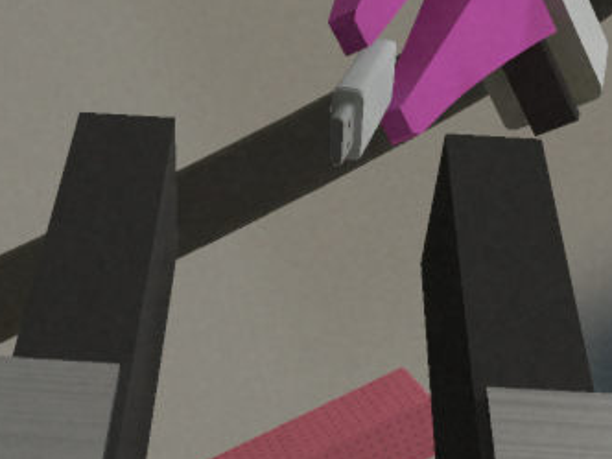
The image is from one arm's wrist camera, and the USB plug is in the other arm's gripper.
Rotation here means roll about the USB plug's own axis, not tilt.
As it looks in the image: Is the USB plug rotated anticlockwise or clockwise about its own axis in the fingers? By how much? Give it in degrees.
clockwise, 31°
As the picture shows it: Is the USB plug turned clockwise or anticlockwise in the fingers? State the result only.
clockwise
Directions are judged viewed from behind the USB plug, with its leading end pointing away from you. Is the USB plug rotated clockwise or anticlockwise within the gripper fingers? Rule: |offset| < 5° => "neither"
anticlockwise
